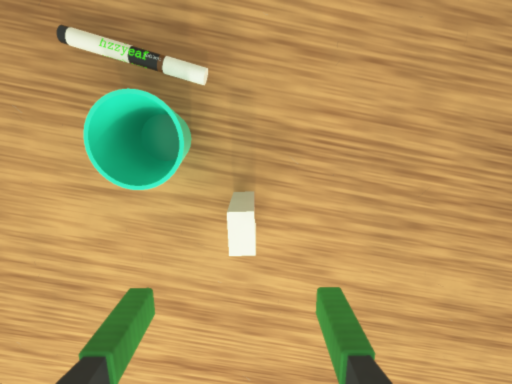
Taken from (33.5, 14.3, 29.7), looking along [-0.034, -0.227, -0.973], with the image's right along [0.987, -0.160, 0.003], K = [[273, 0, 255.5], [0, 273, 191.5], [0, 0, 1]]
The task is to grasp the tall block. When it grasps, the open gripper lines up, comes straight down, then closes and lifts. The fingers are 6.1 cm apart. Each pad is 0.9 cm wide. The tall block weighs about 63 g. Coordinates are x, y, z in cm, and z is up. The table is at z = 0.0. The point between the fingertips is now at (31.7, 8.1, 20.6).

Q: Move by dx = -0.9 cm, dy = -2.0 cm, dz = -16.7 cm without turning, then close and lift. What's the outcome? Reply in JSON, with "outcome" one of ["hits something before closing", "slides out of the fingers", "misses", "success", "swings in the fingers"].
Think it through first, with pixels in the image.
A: Open fingertips: (211, 215) and (273, 215)
Their height above the table: 3.9 cm
Way in: clear.
The fingers overlap it by 3.6 cm from their tips.
Width at the pads: 2.2 cm
Once gripped, the pads press on it head-on.
Weight: about 63 g
Center of mass: (243, 220), 0.5 cm horizontally from the middle of where it's gripped
The pads can hold that.
Answer: {"outcome": "success"}

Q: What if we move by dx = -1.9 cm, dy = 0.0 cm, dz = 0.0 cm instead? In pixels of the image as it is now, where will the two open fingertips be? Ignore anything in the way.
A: (106, 308) and (267, 307)

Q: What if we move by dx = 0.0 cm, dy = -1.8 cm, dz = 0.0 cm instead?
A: (165, 340) and (320, 339)

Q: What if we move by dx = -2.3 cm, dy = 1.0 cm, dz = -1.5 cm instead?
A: (107, 266) and (251, 265)
